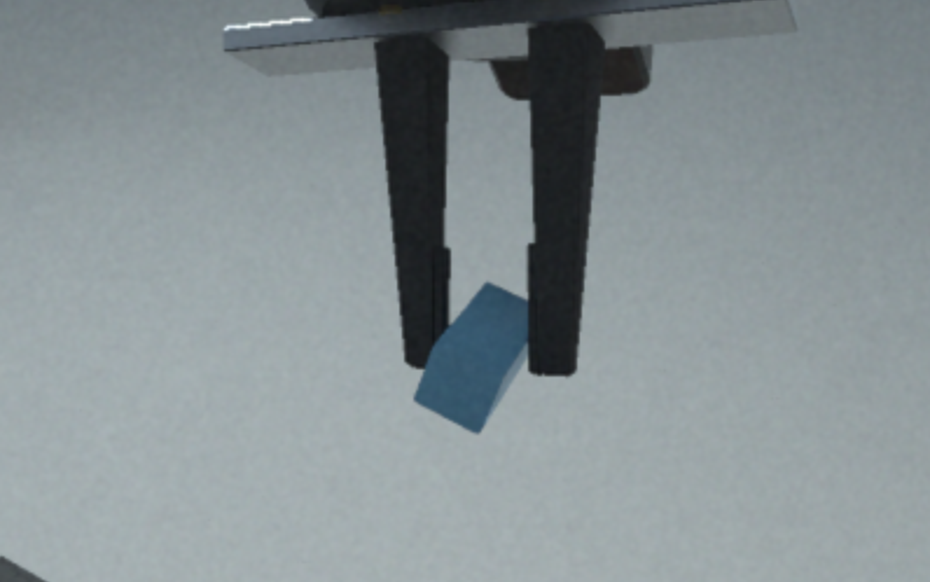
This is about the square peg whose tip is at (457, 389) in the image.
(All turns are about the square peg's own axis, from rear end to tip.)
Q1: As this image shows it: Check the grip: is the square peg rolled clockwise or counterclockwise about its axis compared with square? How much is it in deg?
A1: 27° clockwise

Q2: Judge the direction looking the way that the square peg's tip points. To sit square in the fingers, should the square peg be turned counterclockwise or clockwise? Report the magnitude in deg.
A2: 27° clockwise

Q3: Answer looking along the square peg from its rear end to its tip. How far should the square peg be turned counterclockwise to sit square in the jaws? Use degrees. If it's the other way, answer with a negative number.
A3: -27

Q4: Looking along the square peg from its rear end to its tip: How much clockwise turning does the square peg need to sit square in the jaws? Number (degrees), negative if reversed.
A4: 27
